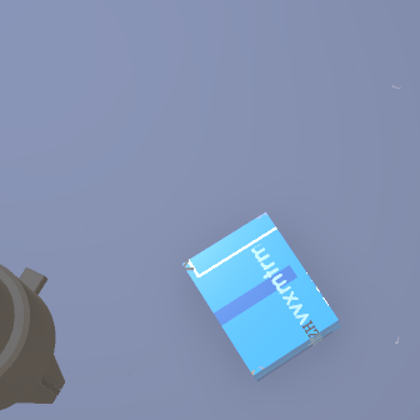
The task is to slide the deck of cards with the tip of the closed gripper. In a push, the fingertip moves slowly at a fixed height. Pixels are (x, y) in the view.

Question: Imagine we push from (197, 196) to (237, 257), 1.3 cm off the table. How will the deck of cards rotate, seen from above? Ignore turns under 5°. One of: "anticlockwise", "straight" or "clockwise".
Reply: straight
